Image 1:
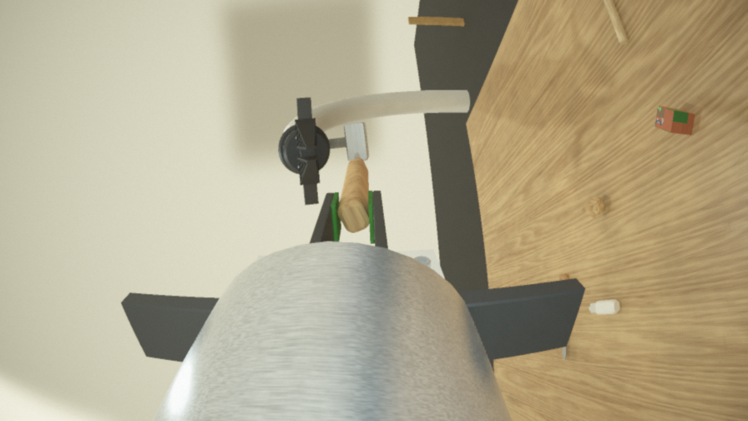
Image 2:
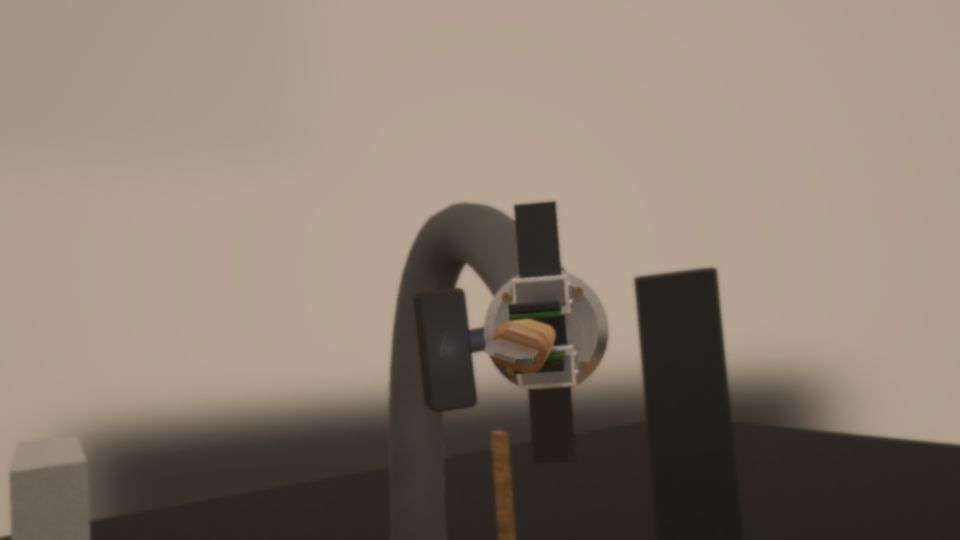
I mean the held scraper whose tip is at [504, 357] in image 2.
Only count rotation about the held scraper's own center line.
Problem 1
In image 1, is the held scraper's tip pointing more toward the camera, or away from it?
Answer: away
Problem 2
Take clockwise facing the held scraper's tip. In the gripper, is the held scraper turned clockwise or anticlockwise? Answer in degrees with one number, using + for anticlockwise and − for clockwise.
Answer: -22
